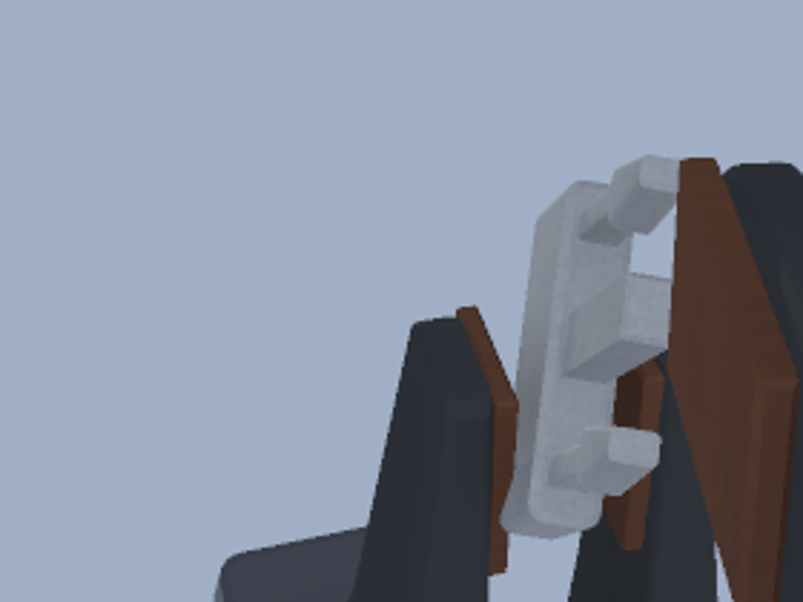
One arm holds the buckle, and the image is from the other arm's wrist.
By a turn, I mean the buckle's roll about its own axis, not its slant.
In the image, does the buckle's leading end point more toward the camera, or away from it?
toward

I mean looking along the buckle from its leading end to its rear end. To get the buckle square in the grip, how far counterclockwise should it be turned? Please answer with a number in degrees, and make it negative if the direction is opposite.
19
